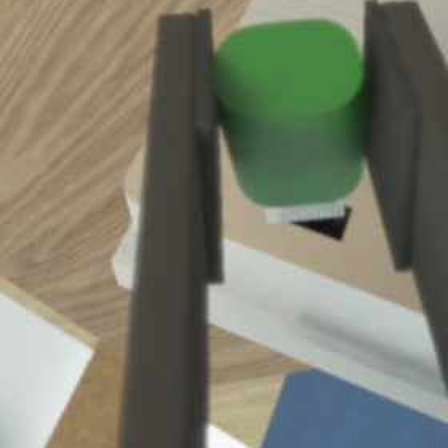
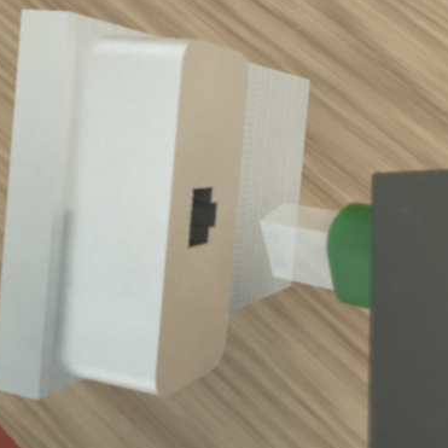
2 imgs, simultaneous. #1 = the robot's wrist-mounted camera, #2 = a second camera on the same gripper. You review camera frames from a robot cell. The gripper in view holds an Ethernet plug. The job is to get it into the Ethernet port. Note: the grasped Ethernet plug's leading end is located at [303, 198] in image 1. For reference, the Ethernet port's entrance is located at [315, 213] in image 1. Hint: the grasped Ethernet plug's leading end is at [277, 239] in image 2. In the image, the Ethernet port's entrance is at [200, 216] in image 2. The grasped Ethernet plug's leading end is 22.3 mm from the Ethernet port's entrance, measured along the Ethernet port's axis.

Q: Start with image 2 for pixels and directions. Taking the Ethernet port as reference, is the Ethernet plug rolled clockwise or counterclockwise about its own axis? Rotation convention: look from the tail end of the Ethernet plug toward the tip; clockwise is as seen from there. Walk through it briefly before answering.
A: Across its tip, its midline runs from [270, 211] to [283, 266]
Matched to the Ethernet port, that would run from [279, 207] to [274, 271]
So it's rolled about 26° counterclockwise
So: Counterclockwise
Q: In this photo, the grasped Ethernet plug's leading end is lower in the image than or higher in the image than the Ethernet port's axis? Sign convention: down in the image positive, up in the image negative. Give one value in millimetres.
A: 2.2
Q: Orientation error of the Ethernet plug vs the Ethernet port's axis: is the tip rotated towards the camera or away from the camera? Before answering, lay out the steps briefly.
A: If it were straight, the Ethernet plug would be seen about 64° from end-on
It's seen about 53° from end-on
Its tail end leans 64 - 53 = 11° towards the camera, so its tip points away from the camera
So: Away
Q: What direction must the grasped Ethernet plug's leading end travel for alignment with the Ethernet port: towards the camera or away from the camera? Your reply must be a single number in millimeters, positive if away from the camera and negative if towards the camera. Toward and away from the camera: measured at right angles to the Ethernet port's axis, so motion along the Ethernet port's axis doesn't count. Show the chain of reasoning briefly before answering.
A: Image 2: tip at [277, 239], Ethernet port at [200, 216]
Image 1: tip at [303, 198], Ethernet port at [315, 213]
Let g be the gap along the axis, d the offset away from image 2's camera, and s the offset downward in image 2
s ≈ 2.2 mm
In image 2 it looks 13.6 mm out along the axis: 0.84 g + 0.55 d - 0.01 s = 13.6
In image 1 it looks 1.9 mm out along the axis: 0.46 g + 0.8 d - 0.38 s = 1.9
Solving: g = 22.4 mm, d = -9.5 mm
So: 9.5
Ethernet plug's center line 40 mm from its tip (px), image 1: [288, 81]
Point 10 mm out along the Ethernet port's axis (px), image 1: [317, 185]
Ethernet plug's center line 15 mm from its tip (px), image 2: [347, 252]
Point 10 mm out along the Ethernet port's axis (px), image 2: [243, 222]
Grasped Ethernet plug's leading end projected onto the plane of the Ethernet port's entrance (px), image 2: [170, 223]
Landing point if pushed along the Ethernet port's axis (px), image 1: [299, 262]
